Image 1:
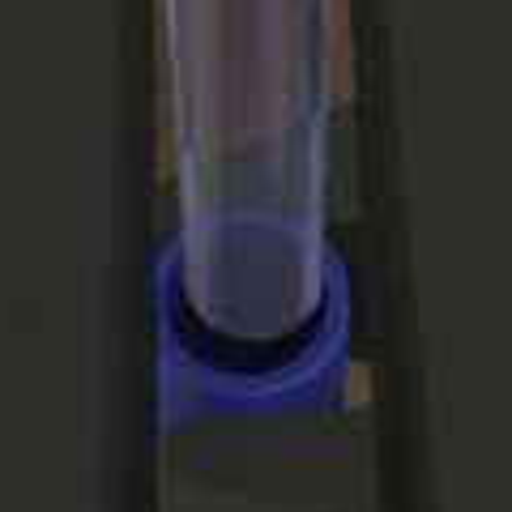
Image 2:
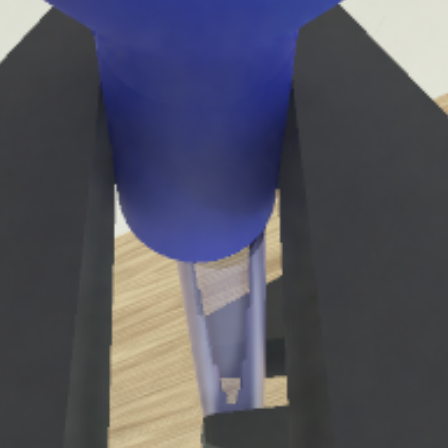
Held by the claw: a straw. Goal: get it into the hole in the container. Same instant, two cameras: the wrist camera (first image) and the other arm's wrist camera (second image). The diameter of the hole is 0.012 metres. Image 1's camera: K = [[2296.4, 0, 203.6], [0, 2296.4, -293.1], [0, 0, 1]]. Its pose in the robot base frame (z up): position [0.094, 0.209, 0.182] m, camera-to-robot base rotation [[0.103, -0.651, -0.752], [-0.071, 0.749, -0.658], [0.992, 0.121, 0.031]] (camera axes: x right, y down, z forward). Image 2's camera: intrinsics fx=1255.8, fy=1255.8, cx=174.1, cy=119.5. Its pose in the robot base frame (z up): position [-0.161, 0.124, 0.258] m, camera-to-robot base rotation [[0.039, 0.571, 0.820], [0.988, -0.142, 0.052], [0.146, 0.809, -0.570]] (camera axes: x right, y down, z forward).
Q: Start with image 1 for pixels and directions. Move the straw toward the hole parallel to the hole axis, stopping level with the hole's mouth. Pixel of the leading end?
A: (255, 323)

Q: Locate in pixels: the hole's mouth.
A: (246, 297)

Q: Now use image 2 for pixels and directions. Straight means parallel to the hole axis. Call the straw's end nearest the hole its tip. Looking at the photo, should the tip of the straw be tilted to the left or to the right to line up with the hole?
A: To the right.

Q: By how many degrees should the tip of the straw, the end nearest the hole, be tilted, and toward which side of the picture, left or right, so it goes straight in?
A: 2.5° to the right

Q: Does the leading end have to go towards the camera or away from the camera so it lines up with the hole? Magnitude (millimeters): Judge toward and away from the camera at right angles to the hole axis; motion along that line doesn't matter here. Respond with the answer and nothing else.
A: Away, 0.5 mm

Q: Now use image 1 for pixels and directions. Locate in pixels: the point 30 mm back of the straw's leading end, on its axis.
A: (249, 56)

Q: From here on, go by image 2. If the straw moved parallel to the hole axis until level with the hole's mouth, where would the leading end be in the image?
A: (219, 194)

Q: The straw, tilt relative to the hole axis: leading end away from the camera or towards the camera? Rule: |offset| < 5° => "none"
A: none

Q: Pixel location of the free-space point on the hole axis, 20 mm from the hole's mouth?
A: (197, 264)

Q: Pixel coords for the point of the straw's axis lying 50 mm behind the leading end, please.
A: (229, 366)

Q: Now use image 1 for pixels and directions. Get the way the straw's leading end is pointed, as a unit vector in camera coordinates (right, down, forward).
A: [0.03, 0.63, 0.78]

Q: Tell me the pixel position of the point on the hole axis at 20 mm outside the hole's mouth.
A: (240, 156)

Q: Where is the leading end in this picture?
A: (254, 275)

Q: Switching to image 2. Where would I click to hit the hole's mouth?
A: (196, 189)

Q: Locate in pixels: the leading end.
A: (218, 224)

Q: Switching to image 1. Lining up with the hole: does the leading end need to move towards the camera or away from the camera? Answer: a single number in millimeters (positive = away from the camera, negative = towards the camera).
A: 2.1

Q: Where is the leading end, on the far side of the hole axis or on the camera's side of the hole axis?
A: Camera's side
